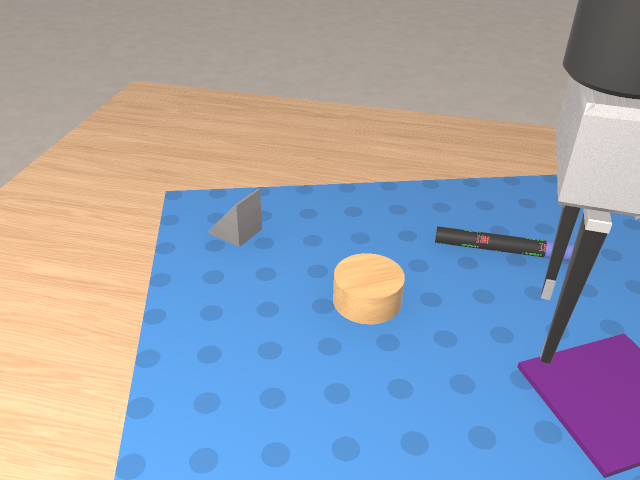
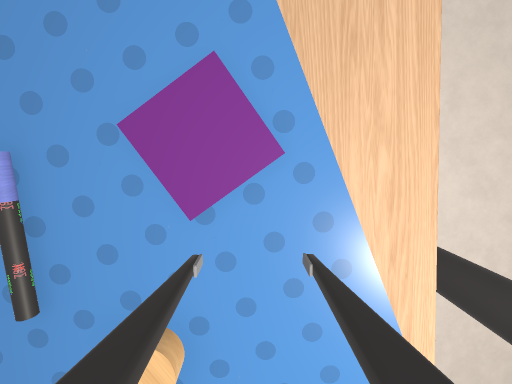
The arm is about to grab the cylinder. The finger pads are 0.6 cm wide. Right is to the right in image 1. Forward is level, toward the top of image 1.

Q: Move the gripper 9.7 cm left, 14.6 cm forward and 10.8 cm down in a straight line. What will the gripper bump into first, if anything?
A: The cylinder
